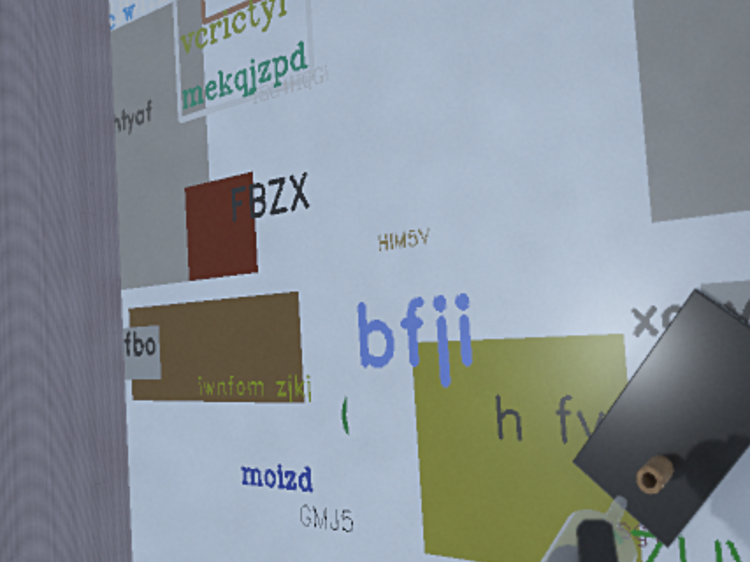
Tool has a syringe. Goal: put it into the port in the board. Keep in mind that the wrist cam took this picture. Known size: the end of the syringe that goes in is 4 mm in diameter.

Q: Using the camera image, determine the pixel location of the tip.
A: (621, 501)
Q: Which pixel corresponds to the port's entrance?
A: (649, 480)
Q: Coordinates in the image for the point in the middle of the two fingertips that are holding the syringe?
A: (591, 561)
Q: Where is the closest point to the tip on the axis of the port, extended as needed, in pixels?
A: (622, 509)
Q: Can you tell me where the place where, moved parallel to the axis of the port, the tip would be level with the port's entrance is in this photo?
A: (648, 473)
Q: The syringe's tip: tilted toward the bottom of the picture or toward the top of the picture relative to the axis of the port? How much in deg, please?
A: 20° up
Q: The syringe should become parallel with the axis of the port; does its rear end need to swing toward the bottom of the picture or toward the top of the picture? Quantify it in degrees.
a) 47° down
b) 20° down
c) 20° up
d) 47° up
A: c
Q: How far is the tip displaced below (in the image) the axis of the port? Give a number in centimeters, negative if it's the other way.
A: -0.2
